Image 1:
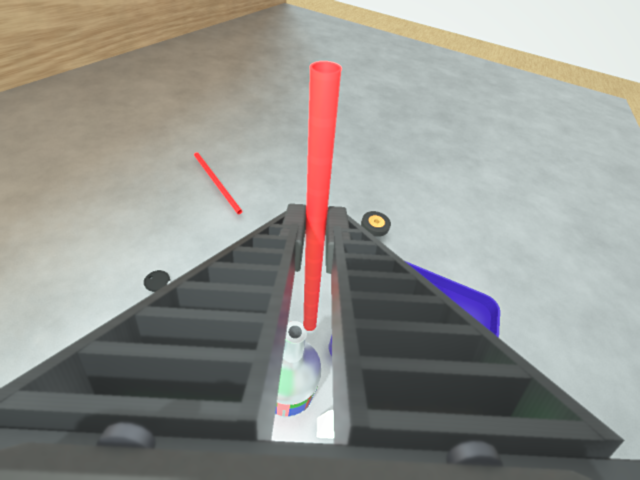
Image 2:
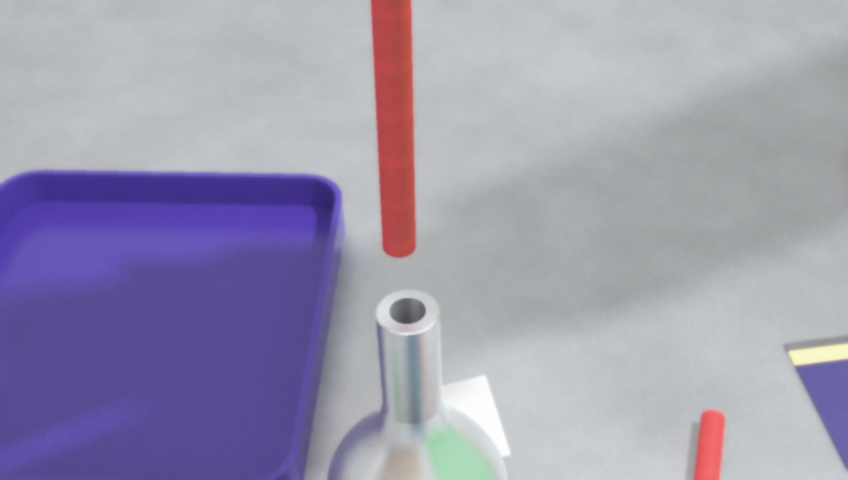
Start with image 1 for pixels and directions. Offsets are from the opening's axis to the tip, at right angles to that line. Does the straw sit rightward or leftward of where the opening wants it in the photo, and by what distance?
Rightward, 7.8 mm

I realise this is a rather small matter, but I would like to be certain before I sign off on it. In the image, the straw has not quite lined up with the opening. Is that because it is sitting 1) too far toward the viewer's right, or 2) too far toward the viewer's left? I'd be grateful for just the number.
1

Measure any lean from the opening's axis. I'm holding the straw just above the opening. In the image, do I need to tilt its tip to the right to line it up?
No
